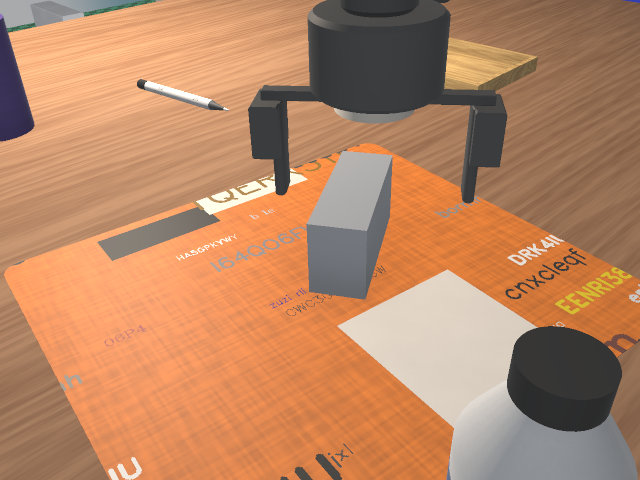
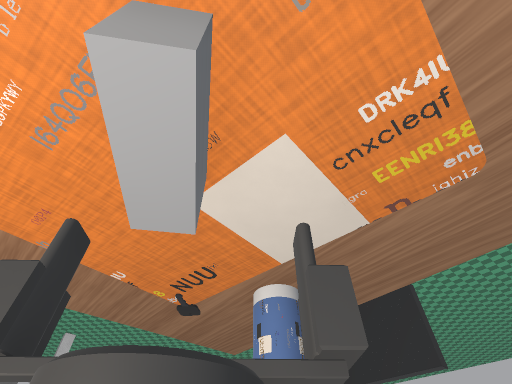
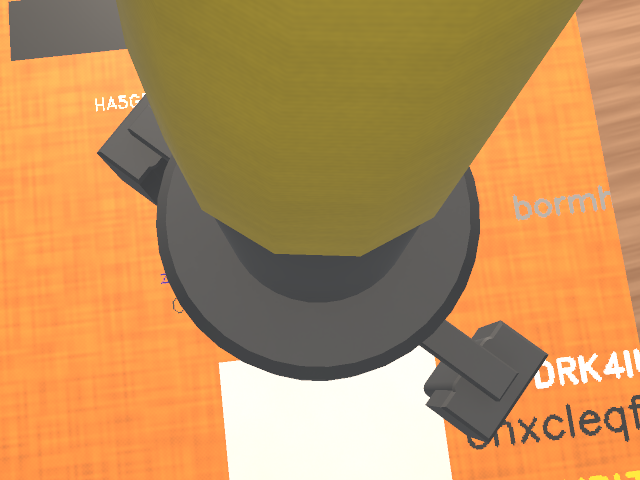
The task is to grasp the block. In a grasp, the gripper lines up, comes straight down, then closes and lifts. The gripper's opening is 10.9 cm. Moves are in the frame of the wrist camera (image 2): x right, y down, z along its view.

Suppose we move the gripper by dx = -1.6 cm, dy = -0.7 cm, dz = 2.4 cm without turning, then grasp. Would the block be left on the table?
No

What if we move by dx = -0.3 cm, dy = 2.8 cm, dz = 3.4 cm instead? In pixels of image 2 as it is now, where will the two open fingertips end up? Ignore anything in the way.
(112, 267) and (283, 269)

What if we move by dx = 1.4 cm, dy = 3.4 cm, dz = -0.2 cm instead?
(111, 297) and (322, 300)
